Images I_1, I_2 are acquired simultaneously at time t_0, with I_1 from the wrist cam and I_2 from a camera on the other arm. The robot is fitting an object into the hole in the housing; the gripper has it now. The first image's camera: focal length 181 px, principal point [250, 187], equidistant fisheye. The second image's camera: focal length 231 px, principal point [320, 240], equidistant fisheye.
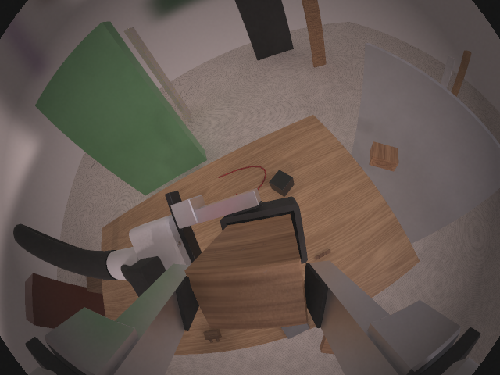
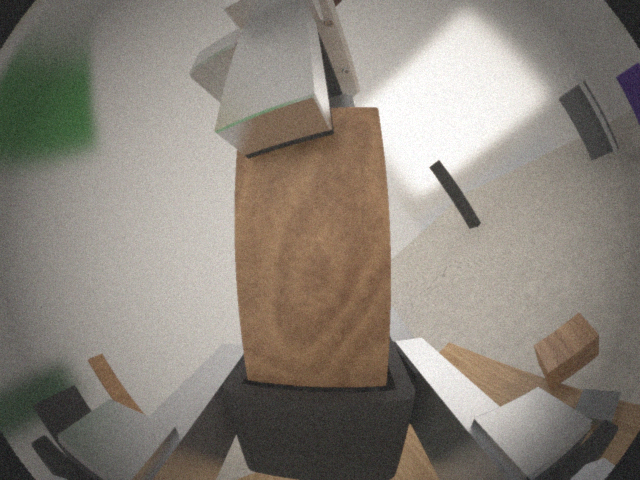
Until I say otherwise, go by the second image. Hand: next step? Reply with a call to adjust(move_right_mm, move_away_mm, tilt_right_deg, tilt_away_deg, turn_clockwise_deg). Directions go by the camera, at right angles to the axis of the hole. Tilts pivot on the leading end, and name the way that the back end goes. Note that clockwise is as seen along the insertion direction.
adjust(0.6, 0.9, 0, 0, 0)

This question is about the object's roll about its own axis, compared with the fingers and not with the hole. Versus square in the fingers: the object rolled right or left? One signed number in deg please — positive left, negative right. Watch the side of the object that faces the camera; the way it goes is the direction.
-12
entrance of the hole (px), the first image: [264, 242]
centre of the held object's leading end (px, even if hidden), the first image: [263, 241]
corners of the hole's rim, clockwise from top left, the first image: [226, 223], [293, 210], [301, 258], [238, 268]
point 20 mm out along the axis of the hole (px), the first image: [262, 252]
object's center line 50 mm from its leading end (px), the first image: [255, 275]
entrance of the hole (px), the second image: [325, 348]
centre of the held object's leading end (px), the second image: [323, 349]
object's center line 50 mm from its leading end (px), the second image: [319, 211]
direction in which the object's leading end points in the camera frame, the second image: [0.03, 1.00, -0.02]
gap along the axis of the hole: 0.2 mm
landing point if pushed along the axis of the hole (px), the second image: [323, 349]
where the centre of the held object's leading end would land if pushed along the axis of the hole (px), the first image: [263, 241]
